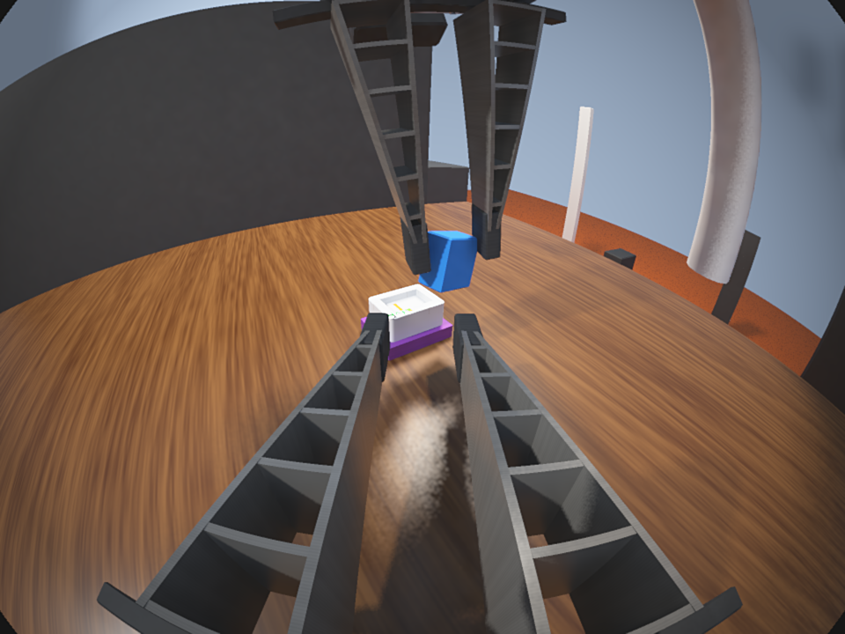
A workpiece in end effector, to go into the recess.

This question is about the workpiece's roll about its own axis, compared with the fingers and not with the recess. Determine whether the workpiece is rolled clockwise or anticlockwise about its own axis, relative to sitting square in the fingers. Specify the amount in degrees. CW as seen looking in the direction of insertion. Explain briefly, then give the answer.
Across its leading end, its midline runs from [434, 280] to [454, 290]
Square in the fingers, that would run from [440, 280] to [448, 290]
So it's rolled about 31° anticlockwise
Answer: anticlockwise, 31°
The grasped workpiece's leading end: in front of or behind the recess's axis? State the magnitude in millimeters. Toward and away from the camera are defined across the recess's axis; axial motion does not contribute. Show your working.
Leading end at [444, 285], recess at [406, 299]
Gap along the axis ≈ 16.8 mm
Pushed straight in, it lands at [442, 312]
Its miss has a component of 11.4 px toward the viewer
Scale that way ≈ 0.87 px/mm
Offset = 11.4 / 0.87 = 13.1 mm
Answer: in front, 13.1 mm
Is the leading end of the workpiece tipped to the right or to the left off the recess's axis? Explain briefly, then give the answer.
Leading end at [444, 285]
20 mm back along its center line: [451, 248]
If it were straight, that would be at [446, 249]
The difference has a component of 5.3 px to the right
At about 1.98 px/mm, that's 5.3 / 1.98 = 2.7 mm
Its upper end leans asin(2.7 / 20) = 8° that way, so its leading end points to the left
Answer: left
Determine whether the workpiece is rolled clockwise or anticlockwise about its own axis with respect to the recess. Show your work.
Across its leading end, its midline runs from [434, 280] to [454, 290]
Matched to the recess, that would run from [436, 280] to [452, 290]
So it's rolled about 11° anticlockwise
Answer: anticlockwise
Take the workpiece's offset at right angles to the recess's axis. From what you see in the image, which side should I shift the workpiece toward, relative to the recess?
The left
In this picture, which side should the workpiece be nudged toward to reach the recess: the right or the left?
It should be nudged toward the left.
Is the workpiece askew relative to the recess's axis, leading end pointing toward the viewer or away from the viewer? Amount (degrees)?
toward, 7°
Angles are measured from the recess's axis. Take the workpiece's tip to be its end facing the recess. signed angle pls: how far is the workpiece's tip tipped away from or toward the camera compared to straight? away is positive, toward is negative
-7°
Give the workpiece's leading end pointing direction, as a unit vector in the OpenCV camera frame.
[-0.17, 0.90, 0.41]
